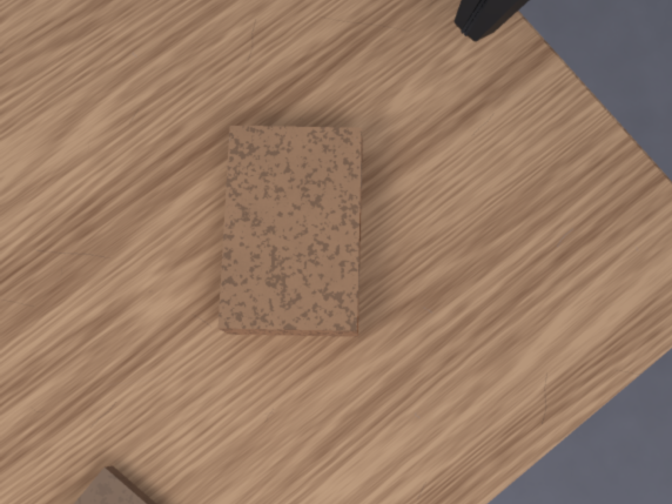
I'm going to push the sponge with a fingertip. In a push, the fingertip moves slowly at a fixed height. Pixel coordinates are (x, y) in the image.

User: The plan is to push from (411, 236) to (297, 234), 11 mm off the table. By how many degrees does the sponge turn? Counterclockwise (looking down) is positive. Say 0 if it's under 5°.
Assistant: 0
